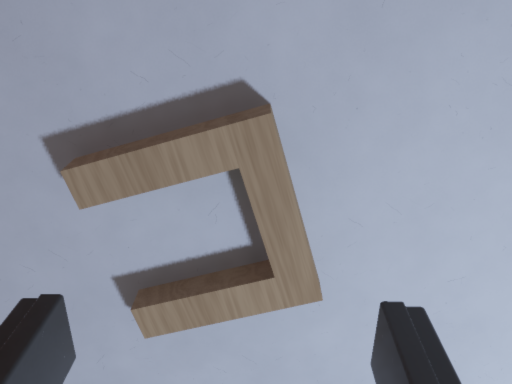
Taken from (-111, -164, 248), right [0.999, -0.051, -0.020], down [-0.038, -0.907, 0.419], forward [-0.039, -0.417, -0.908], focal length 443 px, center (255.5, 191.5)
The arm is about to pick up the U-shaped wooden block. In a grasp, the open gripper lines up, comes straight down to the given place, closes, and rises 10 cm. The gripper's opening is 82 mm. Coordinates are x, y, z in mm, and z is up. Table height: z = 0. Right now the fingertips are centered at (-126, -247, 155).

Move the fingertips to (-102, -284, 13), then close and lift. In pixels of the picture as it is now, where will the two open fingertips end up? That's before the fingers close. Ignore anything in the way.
(220, 208) and (358, 211)

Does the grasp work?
Yes

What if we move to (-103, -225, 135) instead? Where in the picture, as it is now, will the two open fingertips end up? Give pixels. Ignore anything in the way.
(160, 216) and (445, 221)

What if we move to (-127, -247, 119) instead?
(110, 254) and (349, 259)
